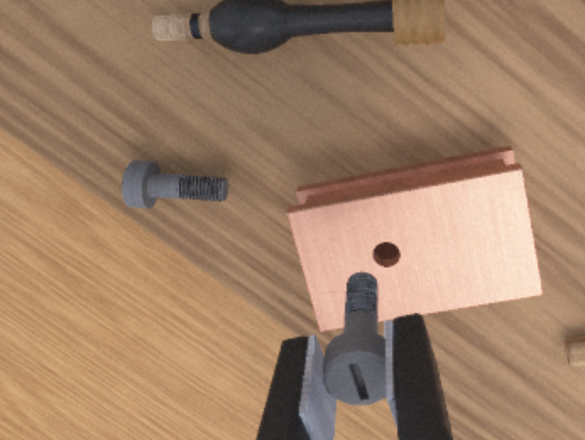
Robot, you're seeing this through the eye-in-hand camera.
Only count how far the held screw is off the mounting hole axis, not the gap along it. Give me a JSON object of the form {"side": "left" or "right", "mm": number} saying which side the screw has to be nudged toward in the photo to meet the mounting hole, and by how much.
{"side": "right", "mm": 5.8}
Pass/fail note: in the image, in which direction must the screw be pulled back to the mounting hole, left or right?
Right
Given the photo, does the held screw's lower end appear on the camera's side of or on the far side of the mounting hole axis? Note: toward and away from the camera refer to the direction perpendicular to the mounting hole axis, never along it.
Camera's side
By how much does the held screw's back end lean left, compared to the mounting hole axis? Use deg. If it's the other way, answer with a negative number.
-4
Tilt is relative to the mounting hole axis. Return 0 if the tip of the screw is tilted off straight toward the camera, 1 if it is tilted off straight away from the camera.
0
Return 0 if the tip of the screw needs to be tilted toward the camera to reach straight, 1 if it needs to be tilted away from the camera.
1
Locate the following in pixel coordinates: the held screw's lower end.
(362, 283)
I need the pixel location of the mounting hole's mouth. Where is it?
(386, 254)
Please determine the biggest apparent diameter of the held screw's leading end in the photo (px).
30 px
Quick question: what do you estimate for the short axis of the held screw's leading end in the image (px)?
24 px
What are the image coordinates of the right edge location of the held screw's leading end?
(377, 284)
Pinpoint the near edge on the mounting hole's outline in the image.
(387, 242)
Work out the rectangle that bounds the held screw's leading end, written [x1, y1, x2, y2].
[347, 271, 377, 295]
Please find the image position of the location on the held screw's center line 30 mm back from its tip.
(359, 378)
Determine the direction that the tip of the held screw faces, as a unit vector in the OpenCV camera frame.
[0.00, -0.43, 0.90]
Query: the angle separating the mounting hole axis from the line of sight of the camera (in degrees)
28°
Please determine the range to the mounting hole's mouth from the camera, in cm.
18.6 cm
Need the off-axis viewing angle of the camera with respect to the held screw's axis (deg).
39°
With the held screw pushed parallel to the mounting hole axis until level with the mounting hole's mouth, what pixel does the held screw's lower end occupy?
(369, 232)
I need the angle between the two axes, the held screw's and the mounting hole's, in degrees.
10°
